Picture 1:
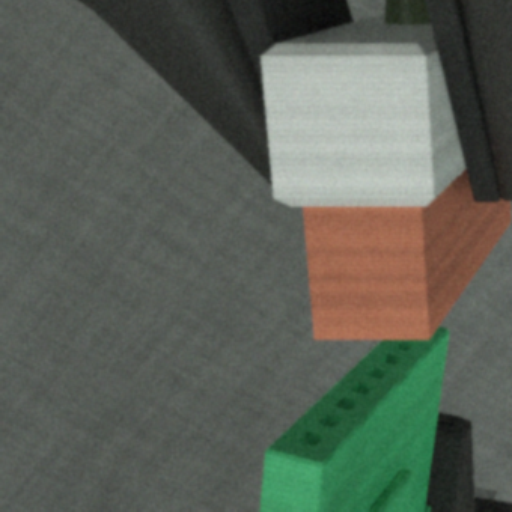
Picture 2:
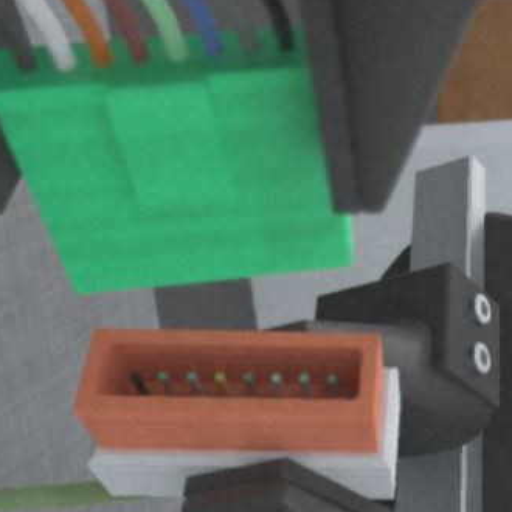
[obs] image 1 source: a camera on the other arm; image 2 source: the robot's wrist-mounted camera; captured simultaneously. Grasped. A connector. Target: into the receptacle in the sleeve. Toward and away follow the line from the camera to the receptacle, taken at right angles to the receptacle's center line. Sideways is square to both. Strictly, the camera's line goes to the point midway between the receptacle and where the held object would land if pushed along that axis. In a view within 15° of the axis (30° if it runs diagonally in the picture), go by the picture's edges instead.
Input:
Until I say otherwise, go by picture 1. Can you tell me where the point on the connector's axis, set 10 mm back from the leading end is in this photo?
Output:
[359, 468]
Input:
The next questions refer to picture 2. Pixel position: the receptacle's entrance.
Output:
[231, 370]
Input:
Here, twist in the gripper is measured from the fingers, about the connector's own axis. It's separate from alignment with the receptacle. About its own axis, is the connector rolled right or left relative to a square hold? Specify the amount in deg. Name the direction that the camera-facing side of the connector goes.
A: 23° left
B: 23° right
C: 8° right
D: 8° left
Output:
C
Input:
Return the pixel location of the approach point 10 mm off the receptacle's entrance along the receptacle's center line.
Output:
[214, 329]
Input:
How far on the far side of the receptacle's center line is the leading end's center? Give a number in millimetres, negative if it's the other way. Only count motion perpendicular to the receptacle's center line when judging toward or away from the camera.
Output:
+6
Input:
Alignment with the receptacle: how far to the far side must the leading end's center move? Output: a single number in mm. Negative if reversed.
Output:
-6
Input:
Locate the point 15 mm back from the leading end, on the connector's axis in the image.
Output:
[187, 152]
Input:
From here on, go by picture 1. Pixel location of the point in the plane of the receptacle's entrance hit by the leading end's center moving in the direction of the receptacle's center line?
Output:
[361, 269]
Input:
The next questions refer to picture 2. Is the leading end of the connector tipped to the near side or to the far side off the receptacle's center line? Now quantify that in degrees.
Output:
11° to the near side
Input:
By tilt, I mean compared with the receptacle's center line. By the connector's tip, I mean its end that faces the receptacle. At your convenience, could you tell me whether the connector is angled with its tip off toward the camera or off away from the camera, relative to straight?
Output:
Toward
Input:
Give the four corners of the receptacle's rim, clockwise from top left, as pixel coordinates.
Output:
[106, 342], [363, 347], [358, 400], [92, 395]
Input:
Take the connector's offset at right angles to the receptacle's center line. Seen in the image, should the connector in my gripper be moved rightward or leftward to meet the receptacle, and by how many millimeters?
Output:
Leftward, 2 mm
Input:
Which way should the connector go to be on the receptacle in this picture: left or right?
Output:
left
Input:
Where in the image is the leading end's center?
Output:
[218, 261]
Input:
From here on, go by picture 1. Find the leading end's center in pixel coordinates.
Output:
[369, 380]
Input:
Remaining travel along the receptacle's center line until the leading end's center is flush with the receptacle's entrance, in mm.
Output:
12 mm
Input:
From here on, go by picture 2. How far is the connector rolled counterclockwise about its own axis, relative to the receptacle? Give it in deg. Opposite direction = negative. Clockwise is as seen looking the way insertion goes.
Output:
+7
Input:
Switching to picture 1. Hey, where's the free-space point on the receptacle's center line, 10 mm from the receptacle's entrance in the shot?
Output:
[434, 367]
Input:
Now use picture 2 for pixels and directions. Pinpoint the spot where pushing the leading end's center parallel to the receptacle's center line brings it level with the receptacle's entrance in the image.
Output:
[236, 314]
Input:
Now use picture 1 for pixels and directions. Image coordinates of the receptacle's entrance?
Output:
[429, 270]
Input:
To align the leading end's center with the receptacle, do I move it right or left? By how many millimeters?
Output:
6 mm right
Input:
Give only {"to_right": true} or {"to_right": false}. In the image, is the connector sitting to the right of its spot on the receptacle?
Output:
{"to_right": false}
